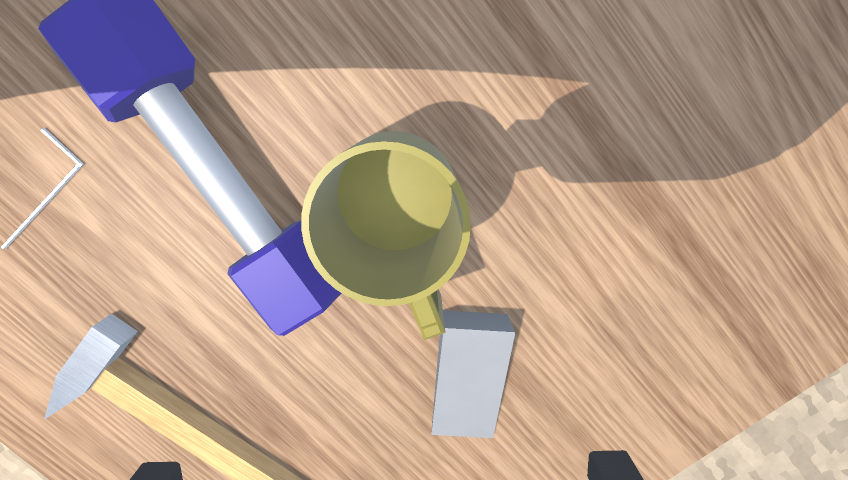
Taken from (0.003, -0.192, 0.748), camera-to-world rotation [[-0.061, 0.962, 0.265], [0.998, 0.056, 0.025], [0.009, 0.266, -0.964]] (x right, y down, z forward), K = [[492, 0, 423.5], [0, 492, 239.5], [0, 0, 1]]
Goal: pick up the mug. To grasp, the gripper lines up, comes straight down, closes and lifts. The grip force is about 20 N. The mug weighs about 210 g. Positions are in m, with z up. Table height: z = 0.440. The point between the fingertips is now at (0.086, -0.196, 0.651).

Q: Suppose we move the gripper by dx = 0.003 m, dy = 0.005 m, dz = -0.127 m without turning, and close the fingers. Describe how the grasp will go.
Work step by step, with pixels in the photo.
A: Open fingertips: (314, 290) and (510, 285)
Their height above the table: 0.085 m
Way in: clear.
The fingers overlap it by 0.002 m from their tips.
They meet a corner or a slope.
That's too steep for friction to hold.
Answer: It slips out as the fingers close.
